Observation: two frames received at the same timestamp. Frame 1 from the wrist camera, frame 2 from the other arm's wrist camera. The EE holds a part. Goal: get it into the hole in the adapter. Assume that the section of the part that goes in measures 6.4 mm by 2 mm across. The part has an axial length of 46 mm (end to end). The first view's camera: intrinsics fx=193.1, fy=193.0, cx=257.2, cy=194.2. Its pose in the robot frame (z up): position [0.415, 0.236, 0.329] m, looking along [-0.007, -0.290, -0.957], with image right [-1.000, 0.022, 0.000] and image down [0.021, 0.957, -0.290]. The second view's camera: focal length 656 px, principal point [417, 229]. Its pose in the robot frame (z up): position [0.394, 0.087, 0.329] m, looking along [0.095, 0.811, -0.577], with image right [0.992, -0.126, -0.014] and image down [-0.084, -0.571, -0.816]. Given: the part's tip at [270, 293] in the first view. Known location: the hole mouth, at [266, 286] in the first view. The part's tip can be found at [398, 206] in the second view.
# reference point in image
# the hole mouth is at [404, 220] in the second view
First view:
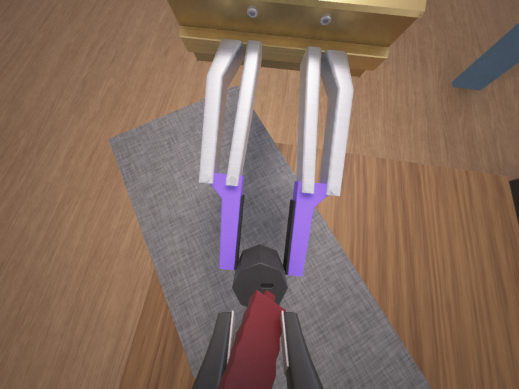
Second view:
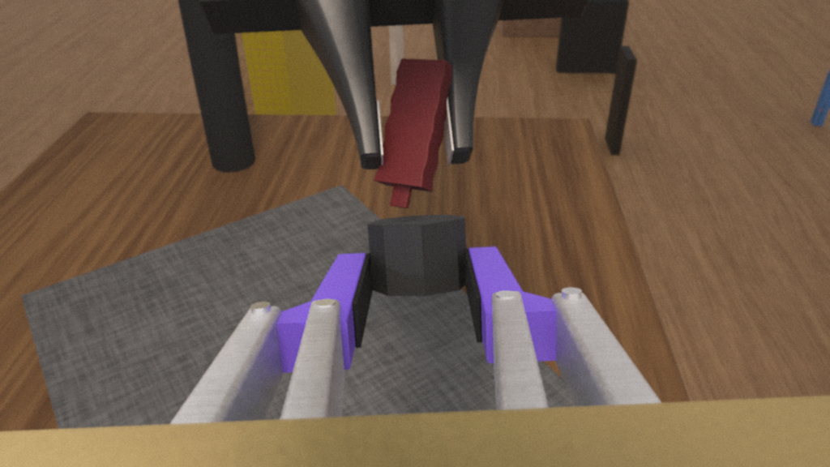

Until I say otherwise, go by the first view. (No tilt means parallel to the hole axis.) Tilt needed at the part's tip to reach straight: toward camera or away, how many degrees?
Away, 7°
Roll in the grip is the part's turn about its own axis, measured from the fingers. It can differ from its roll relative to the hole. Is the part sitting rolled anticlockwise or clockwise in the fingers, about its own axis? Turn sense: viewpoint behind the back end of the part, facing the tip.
Clockwise
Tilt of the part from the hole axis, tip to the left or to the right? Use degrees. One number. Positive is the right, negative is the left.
16
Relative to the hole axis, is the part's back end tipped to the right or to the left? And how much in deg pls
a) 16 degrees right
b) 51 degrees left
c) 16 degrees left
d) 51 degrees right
c
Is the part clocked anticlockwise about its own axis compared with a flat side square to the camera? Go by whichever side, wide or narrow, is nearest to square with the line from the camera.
No
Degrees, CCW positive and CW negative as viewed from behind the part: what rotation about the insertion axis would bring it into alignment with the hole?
32°
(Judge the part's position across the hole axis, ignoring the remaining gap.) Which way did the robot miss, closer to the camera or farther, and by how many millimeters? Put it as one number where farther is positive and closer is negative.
+1 mm
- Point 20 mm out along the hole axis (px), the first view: [269, 316]
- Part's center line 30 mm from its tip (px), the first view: [253, 357]
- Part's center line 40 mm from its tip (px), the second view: [424, 81]
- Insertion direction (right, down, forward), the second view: [0.06, 0.99, 0.11]
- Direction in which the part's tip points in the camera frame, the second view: [-0.20, 0.98, -0.06]
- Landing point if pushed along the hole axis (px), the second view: [399, 220]
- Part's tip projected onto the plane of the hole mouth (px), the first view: [269, 288]
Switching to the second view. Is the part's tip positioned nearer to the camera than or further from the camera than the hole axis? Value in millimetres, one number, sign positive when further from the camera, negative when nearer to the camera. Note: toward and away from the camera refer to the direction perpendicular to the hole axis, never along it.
1
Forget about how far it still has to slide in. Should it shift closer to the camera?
Yes
